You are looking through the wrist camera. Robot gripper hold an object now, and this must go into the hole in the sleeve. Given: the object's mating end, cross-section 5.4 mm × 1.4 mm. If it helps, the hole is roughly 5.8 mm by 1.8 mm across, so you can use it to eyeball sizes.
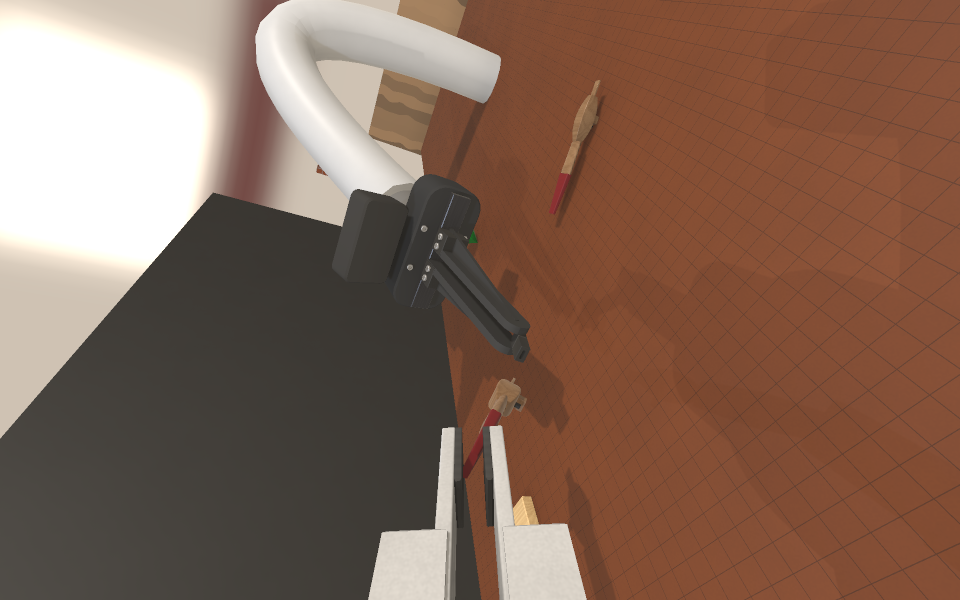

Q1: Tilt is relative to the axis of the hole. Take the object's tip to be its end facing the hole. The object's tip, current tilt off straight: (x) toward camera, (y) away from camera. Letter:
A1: y
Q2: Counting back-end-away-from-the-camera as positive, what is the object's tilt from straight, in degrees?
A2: -23.5 degrees
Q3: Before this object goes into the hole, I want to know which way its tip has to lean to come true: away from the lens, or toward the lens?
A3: Toward the lens
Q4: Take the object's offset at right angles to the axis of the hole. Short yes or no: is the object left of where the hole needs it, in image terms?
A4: Yes
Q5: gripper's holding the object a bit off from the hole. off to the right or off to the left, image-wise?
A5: to the left
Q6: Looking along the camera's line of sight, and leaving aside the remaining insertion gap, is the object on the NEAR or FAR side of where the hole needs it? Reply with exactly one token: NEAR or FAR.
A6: FAR
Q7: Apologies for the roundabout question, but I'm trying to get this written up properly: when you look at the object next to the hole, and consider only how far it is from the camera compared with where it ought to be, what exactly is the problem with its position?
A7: It's too far from the camera
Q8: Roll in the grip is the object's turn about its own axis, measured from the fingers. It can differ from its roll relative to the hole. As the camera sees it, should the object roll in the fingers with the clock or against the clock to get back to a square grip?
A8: against the clock
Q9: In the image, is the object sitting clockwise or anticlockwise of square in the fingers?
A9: clockwise
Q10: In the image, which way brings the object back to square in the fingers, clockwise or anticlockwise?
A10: anticlockwise
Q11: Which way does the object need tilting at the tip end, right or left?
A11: Left
